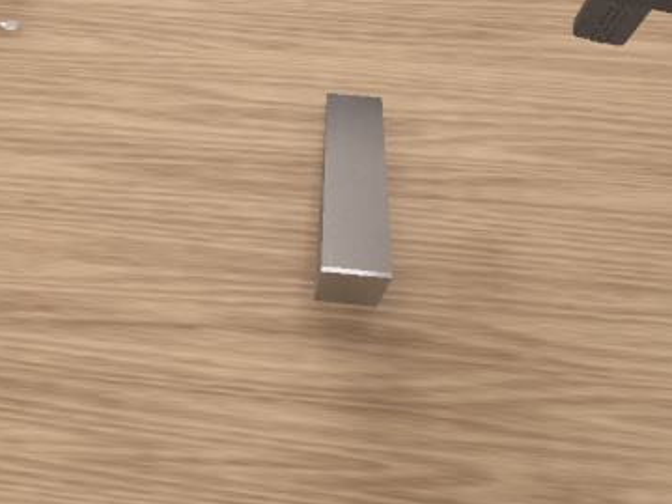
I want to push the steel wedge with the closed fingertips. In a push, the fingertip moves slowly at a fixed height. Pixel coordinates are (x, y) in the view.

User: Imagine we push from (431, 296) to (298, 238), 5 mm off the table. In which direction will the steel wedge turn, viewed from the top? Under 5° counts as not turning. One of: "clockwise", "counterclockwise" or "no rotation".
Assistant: clockwise
